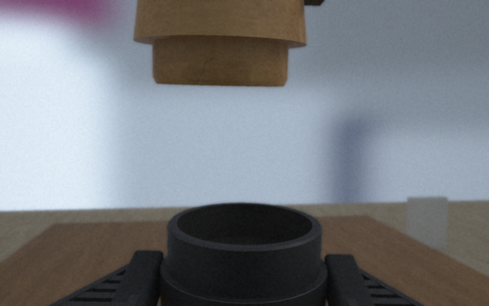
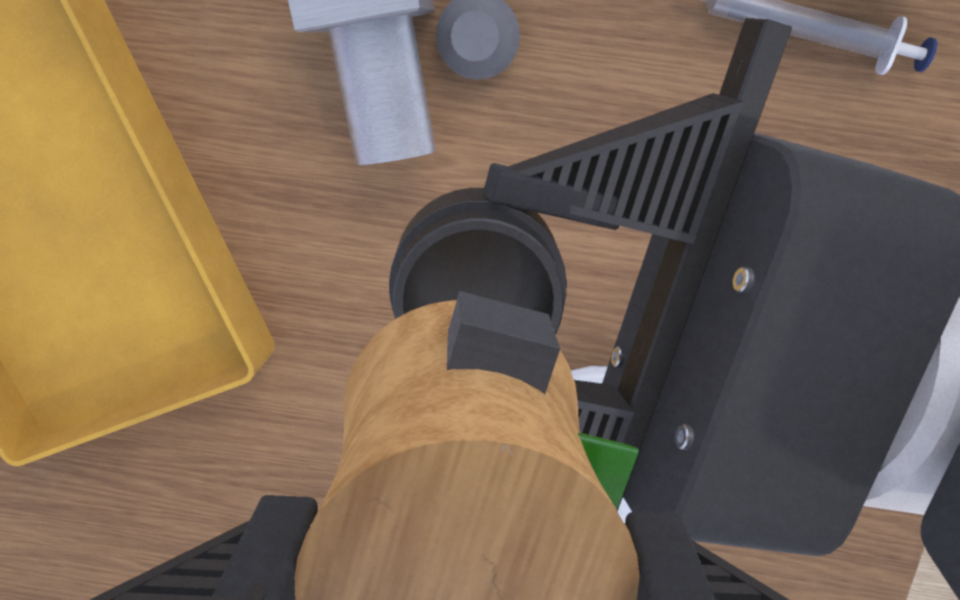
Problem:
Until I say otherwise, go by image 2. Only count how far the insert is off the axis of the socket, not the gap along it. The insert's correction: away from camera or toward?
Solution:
Toward the camera.
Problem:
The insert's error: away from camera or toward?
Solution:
Away from the camera.
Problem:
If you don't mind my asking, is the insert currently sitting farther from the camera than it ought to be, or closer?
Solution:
farther
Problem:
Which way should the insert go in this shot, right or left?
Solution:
It should go right.
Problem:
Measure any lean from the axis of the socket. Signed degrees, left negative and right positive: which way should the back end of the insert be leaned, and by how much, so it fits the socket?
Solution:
-2°
